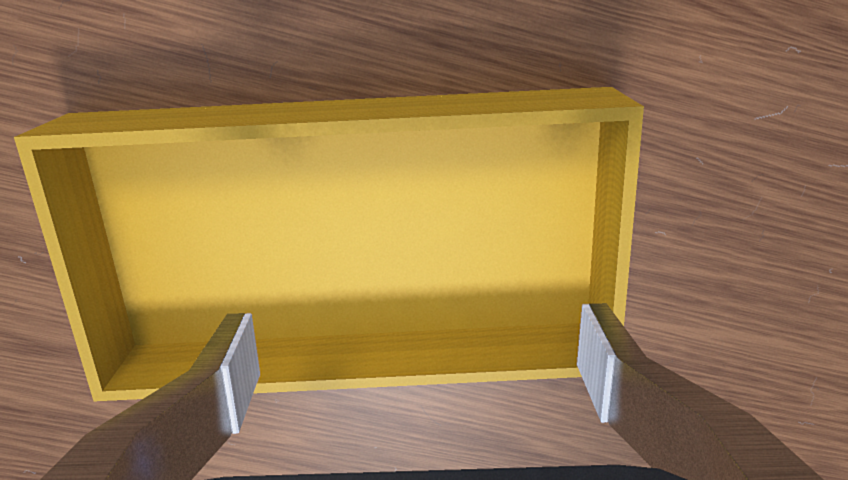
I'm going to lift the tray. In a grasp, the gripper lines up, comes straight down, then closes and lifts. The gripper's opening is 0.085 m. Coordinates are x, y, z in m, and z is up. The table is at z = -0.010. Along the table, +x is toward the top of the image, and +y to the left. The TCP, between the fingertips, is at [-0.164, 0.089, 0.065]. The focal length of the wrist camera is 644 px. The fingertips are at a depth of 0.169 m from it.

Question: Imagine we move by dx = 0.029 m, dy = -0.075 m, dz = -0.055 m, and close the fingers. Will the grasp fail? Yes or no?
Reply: No

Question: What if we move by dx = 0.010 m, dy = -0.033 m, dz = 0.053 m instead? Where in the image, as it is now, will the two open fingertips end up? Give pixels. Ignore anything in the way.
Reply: [371, 450] and [833, 436]

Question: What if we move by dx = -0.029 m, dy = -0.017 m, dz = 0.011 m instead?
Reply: [323, 459] and [642, 449]

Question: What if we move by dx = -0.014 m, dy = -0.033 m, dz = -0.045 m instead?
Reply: [389, 307] and [640, 300]

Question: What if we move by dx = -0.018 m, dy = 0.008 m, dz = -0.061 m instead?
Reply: [277, 293] and [512, 287]

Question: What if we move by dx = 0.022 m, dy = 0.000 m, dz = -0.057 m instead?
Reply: [287, 193] and [543, 187]

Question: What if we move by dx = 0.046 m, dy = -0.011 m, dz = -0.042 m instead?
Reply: [309, 131] and [597, 124]

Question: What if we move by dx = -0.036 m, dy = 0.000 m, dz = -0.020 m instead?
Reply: [282, 409] and [553, 401]

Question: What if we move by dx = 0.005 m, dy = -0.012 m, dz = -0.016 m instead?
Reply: [309, 299] and [609, 290]
